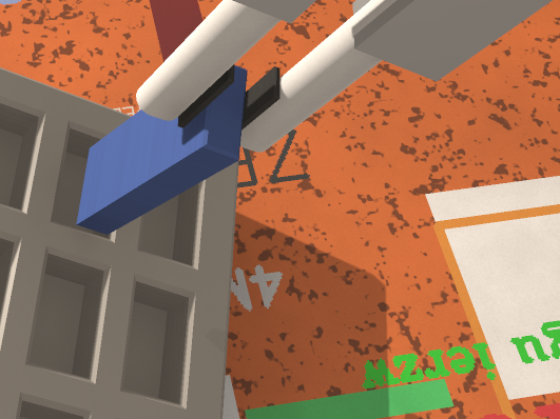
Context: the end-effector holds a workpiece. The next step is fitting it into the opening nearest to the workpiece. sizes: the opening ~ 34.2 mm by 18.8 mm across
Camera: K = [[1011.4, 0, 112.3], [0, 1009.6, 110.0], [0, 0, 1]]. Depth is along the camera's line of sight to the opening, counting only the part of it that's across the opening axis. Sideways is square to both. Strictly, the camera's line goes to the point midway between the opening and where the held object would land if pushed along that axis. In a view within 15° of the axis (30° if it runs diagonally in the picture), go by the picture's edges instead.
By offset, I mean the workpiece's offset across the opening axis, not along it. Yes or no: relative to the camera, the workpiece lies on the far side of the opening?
No
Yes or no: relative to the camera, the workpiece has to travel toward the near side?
No
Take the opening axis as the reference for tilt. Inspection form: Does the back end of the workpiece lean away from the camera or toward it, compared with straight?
The back end leans 4° toward the camera.
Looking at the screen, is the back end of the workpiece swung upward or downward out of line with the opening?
downward
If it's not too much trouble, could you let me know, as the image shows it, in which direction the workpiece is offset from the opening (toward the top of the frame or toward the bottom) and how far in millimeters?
Toward the bottom of the frame, 4 mm
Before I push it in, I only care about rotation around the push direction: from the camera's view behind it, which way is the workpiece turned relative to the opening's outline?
Counterclockwise
